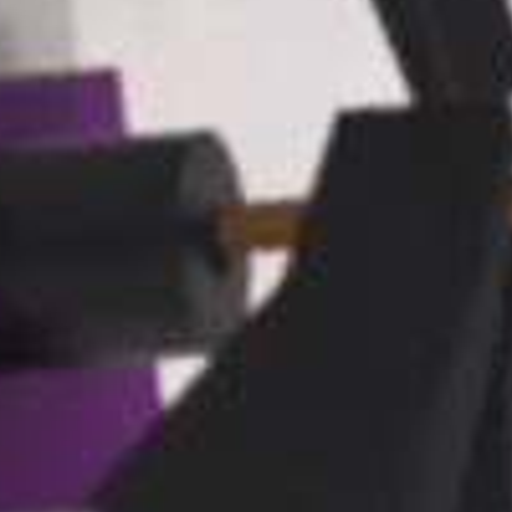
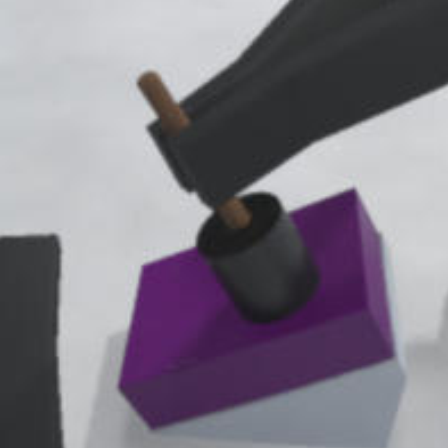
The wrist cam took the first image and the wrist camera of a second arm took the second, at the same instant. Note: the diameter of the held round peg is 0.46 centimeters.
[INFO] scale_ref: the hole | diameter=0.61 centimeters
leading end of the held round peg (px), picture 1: (215, 231)
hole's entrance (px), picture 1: (218, 241)
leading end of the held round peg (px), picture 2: (241, 224)
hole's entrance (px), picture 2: (238, 223)
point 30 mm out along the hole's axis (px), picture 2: (168, 108)
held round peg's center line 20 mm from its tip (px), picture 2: (194, 151)
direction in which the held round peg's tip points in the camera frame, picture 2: [0.50, 0.76, 0.42]
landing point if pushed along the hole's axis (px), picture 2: (242, 225)
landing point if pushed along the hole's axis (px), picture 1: (213, 231)

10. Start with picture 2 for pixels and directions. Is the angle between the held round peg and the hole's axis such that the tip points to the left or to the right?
right

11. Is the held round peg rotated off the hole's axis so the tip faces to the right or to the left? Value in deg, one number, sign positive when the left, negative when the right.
-2

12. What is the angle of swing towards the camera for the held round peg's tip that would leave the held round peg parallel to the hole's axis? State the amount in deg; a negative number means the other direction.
0

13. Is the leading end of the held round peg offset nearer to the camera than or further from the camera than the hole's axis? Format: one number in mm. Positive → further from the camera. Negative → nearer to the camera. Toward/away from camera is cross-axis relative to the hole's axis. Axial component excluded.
-1.3

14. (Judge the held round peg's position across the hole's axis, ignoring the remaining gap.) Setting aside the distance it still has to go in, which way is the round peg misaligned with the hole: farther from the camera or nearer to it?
Nearer

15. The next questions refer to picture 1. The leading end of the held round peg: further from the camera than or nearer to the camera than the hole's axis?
nearer
